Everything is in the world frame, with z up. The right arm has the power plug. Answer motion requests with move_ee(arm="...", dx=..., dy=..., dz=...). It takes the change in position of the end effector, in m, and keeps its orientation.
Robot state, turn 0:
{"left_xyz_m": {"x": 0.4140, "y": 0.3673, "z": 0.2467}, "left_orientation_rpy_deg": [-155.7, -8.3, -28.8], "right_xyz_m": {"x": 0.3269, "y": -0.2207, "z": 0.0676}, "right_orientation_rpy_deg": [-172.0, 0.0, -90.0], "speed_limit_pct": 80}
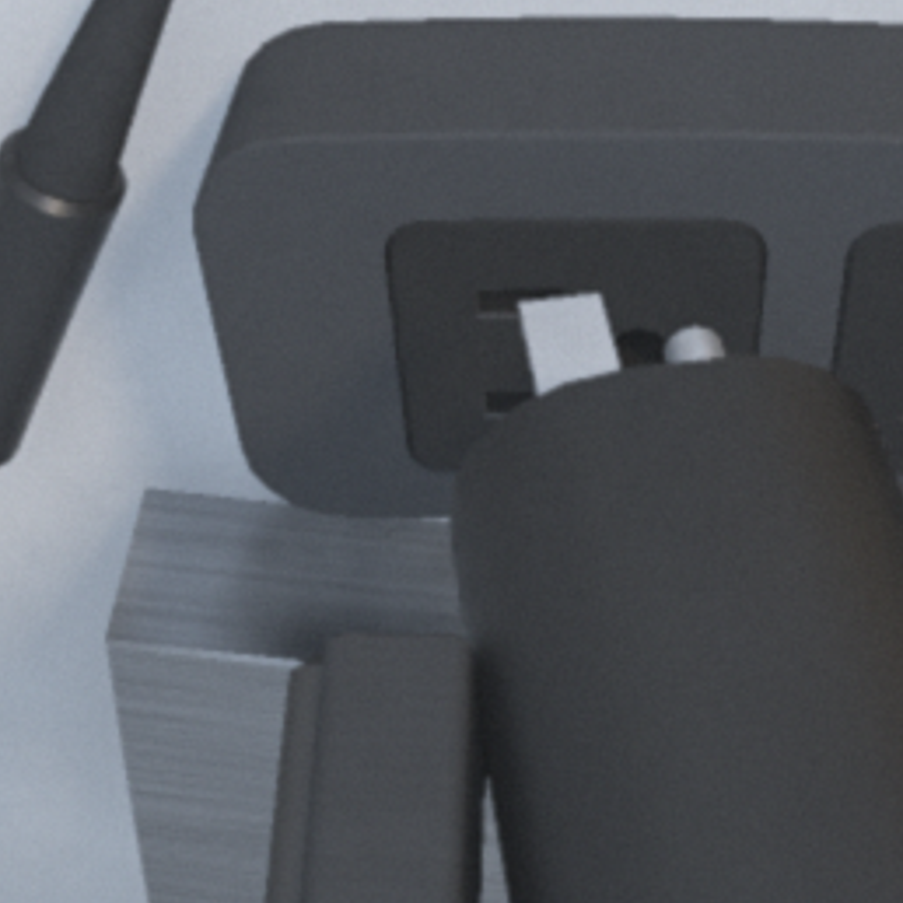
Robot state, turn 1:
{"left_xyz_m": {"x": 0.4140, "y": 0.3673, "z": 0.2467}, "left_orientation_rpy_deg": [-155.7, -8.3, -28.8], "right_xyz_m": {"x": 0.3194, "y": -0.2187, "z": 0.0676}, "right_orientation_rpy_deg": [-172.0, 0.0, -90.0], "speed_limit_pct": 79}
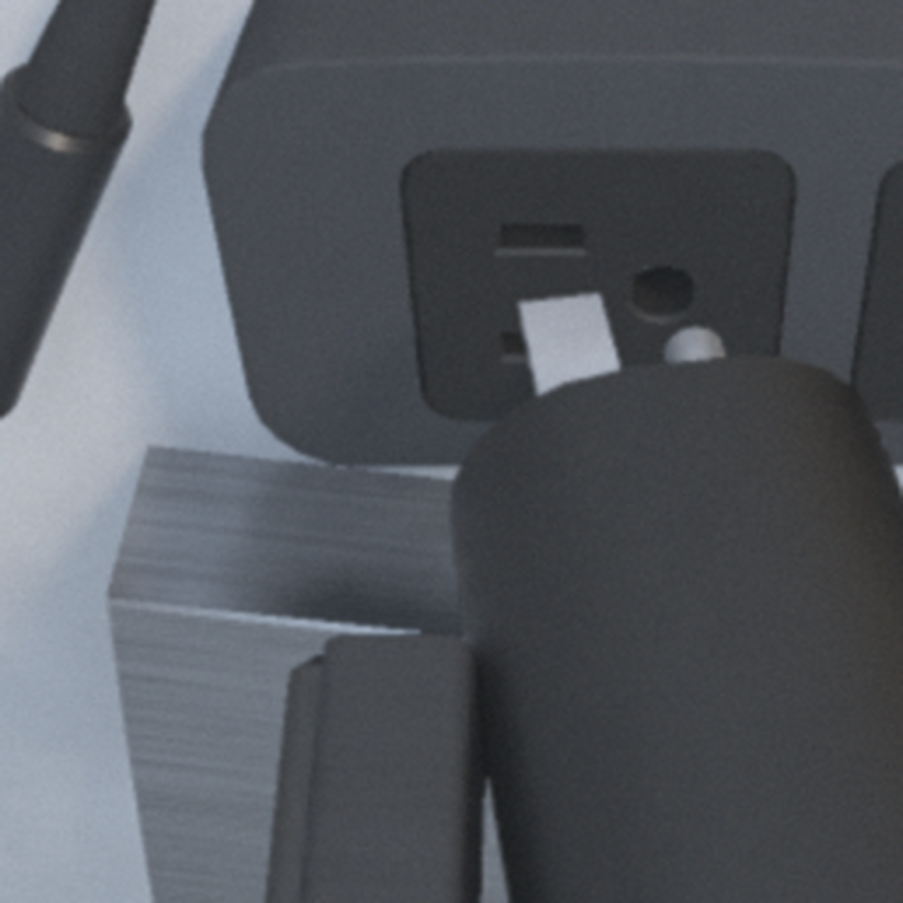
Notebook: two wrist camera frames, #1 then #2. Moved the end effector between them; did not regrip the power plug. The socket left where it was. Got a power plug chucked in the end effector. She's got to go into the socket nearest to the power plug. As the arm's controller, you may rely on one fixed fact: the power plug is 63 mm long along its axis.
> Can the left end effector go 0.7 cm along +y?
move_ee(arm="left", dx=0.0000, dy=0.0070, dz=0.0000)

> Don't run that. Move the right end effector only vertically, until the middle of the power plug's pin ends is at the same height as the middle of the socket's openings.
move_ee(arm="right", dx=0.0000, dy=0.0000, dz=-0.0135)
